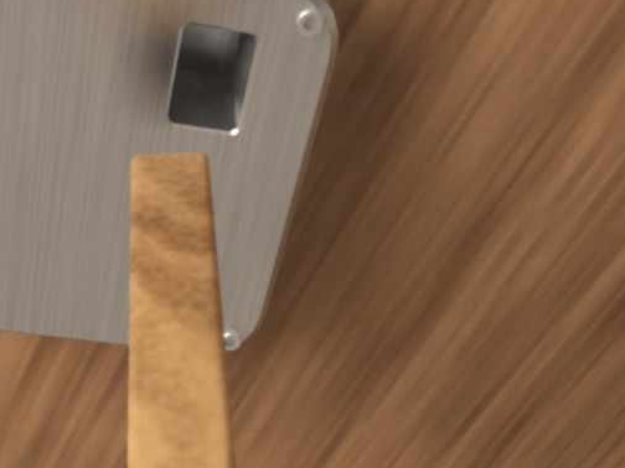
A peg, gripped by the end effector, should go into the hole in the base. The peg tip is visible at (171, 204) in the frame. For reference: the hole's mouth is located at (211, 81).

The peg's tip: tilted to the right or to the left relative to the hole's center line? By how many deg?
left, 0.7°
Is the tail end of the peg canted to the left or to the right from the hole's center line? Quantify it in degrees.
right, 0.7°
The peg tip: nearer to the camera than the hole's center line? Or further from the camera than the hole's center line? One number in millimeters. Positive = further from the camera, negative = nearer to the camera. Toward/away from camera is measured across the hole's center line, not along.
7.6
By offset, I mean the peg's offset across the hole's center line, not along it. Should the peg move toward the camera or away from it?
toward
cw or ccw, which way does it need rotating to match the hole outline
cw
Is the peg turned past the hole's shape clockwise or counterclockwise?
counterclockwise
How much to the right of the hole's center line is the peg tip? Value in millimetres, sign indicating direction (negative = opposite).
-6.5
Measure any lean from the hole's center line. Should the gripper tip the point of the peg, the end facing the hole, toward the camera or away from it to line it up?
Toward the camera
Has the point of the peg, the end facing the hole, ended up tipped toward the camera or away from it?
Away from it
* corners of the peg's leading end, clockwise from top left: (130, 154), (209, 152), (209, 250), (136, 252)
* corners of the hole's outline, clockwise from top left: (183, 24), (258, 36), (236, 134), (166, 123)
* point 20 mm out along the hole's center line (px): (216, 151)
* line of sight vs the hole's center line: 27.8°
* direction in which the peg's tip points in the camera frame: [-0.06, -0.64, 0.76]
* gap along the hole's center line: 20.8 mm
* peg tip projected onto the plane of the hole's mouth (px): (170, 128)
